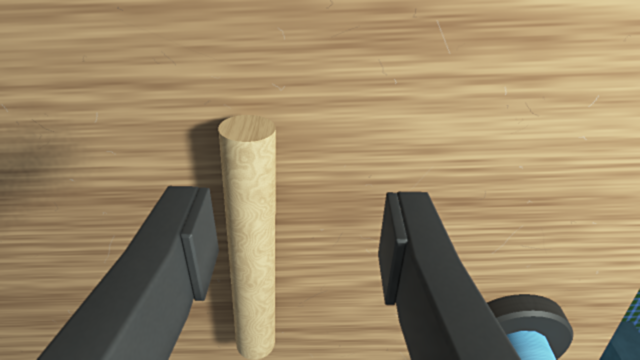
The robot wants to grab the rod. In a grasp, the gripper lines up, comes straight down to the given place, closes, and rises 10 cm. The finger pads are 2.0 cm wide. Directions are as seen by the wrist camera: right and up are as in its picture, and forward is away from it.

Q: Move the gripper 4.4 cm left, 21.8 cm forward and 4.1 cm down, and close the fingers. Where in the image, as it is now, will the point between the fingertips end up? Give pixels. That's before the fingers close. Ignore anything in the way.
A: [253, 248]

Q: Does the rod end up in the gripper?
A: Yes.

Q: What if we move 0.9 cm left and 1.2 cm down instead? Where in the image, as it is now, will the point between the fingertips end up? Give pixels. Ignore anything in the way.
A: [260, 270]

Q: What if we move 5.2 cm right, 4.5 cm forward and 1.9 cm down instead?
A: [456, 263]

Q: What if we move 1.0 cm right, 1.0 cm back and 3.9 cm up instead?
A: [341, 47]

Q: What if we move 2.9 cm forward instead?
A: [303, 212]

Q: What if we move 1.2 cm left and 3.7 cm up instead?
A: [247, 66]

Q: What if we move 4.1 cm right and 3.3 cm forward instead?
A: [431, 211]

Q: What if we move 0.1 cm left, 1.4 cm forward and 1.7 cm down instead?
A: [299, 278]
